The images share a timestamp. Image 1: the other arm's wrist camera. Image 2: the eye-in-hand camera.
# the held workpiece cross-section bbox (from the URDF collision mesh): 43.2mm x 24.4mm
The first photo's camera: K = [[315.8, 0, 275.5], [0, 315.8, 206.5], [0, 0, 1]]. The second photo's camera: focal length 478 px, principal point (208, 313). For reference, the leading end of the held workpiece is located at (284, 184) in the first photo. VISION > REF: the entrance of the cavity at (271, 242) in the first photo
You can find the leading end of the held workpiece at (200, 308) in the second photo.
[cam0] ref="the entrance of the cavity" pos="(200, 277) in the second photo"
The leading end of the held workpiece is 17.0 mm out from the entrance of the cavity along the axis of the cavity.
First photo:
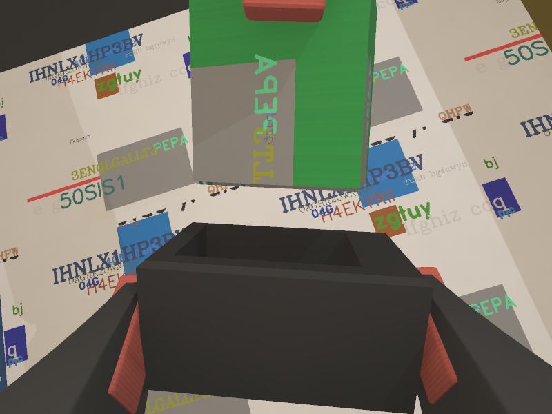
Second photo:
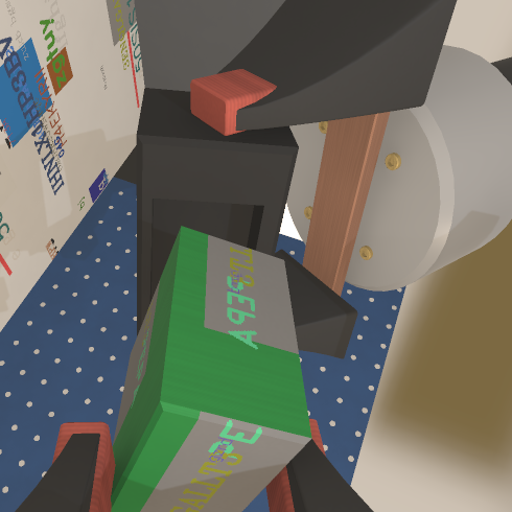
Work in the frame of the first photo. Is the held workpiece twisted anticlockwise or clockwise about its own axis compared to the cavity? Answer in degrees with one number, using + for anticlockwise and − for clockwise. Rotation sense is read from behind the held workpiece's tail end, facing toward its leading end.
-15.1

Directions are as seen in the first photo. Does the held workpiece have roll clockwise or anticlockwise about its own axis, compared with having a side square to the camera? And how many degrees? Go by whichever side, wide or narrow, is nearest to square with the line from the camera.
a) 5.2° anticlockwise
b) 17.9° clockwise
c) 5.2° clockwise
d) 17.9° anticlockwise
b

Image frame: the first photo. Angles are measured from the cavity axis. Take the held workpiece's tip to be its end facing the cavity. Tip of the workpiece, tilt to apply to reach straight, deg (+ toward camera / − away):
-3.9°

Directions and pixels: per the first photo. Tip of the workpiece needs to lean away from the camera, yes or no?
Yes

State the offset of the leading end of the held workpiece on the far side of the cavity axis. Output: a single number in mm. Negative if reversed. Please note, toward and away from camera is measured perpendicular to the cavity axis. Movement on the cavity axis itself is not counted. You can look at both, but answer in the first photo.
0.8

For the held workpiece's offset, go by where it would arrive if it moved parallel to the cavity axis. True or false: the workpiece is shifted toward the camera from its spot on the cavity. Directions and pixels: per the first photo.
False

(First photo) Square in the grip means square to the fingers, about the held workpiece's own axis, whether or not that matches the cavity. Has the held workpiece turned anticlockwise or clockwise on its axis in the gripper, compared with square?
clockwise

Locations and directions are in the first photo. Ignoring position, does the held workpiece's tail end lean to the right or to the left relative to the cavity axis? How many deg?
1.1° left

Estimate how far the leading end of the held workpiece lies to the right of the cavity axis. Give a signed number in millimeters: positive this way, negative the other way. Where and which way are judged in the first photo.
3.1
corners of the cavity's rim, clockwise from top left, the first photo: (174, 255), (206, 224), (345, 232), (361, 266)
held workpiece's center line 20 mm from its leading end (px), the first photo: (285, 110)
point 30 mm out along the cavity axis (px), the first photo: (274, 136)
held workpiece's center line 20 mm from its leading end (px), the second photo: (197, 370)
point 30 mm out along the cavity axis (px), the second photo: (205, 355)
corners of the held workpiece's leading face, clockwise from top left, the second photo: (183, 227), (278, 259), (212, 370), (134, 349)
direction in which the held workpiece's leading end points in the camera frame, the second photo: [0.02, -0.68, 0.74]
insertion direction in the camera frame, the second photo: [-0.05, -0.66, 0.75]
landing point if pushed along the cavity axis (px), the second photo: (198, 268)
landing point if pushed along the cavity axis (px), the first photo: (281, 241)

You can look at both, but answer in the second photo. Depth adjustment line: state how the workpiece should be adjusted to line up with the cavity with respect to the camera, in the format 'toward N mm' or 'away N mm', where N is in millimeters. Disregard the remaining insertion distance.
away 3.1 mm

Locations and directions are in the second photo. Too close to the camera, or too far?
Too close.

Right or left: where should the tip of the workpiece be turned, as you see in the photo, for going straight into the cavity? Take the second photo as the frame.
left

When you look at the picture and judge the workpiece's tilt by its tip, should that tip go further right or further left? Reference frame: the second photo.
The tip should go further left.
